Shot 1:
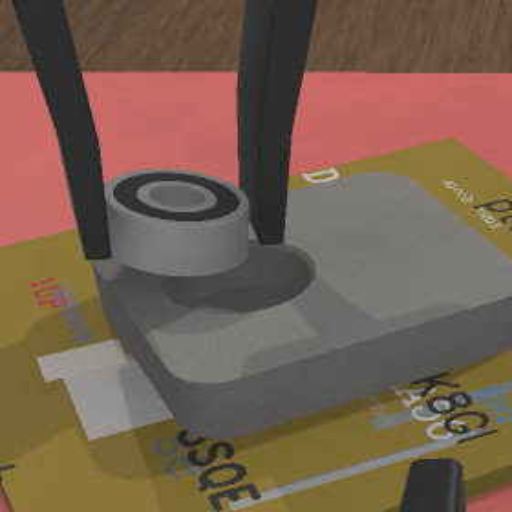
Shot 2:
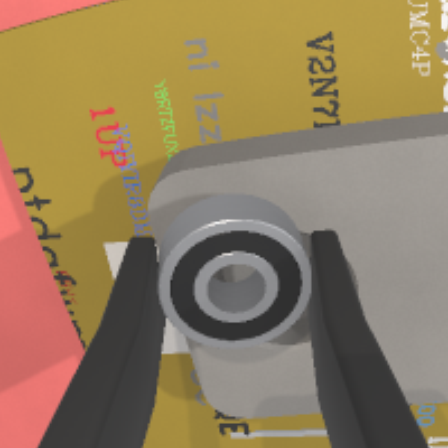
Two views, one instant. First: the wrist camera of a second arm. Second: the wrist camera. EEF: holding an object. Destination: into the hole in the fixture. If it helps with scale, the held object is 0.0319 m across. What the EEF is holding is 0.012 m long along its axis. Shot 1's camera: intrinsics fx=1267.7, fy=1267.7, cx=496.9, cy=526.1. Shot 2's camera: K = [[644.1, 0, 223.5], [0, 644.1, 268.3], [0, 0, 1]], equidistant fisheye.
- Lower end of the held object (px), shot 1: (175,245)
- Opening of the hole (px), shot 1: (239,275)
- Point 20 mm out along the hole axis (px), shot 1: (225,191)
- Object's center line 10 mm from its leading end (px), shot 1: (176,203)
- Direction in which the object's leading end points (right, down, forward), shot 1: [-0.17, 0.80, 0.57]
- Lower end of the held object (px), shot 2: (231,259)
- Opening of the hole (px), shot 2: (284,294)
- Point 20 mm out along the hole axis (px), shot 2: (280,349)
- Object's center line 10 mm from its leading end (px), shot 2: (235,284)
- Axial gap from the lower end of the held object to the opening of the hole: 4.0 mm
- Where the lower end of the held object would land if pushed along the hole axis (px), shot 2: (233,249)
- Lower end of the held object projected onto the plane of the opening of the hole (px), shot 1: (179,260)

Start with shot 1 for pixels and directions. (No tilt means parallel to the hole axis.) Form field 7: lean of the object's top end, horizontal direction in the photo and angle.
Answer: Right, 11°

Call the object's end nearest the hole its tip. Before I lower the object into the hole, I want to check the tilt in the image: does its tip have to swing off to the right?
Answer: Yes

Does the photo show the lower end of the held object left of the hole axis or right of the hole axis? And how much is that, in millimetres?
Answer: Left, 12.6 mm

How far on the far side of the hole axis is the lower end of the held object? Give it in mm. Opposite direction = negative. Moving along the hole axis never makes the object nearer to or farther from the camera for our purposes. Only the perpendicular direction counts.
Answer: 10.5

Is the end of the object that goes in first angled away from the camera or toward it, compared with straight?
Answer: toward

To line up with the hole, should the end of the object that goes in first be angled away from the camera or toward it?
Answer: away

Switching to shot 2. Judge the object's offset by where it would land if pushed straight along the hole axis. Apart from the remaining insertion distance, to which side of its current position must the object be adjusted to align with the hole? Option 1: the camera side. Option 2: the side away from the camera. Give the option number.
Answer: 2

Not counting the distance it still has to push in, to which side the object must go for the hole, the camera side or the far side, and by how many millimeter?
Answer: To the far side, 10.1 mm.

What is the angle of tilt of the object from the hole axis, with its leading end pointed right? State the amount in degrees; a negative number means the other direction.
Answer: -11

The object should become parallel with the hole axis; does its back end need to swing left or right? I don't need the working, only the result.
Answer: Left

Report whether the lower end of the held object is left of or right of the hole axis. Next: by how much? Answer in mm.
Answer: Left, 12.8 mm

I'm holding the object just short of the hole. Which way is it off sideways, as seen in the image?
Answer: Left.
